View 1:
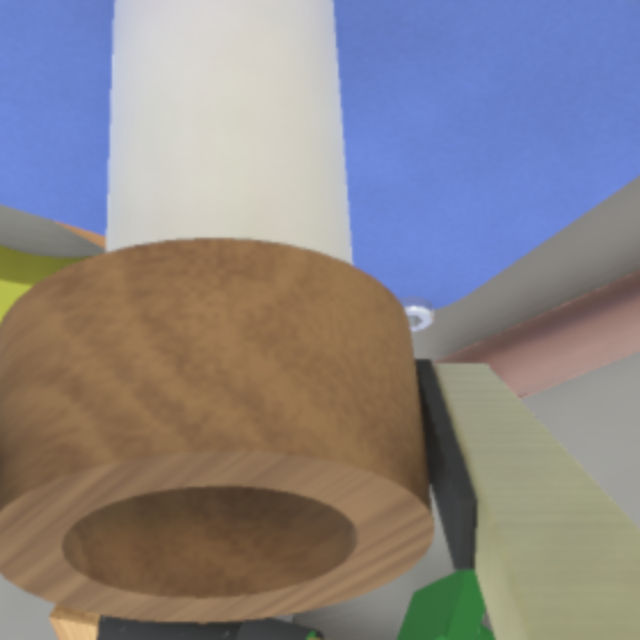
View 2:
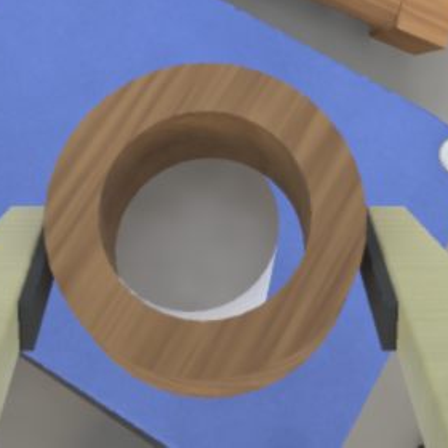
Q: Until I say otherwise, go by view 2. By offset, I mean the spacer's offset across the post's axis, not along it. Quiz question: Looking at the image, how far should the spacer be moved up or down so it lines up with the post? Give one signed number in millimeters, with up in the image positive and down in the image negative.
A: +4.1 mm
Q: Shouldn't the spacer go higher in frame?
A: Yes
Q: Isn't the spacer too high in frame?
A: No
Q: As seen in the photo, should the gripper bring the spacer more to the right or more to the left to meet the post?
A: It should bring it more to the left.
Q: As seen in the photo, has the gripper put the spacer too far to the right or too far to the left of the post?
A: It has put it too far to the right.
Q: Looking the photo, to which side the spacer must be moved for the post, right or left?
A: Left
